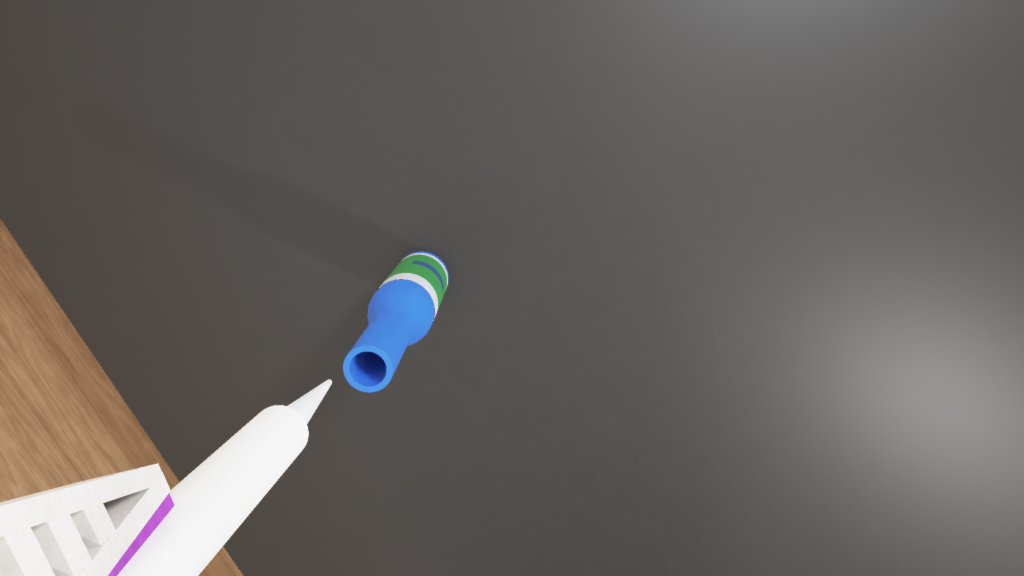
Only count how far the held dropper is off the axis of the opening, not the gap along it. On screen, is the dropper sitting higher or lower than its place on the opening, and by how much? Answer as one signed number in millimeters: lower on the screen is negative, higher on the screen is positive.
+2 mm

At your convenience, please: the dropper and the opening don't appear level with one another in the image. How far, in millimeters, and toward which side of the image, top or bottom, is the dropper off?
Toward the top, 2 mm

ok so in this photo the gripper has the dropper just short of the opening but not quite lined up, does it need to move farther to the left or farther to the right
farther to the right

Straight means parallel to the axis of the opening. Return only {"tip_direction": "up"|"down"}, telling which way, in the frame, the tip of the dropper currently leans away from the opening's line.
{"tip_direction": "down"}
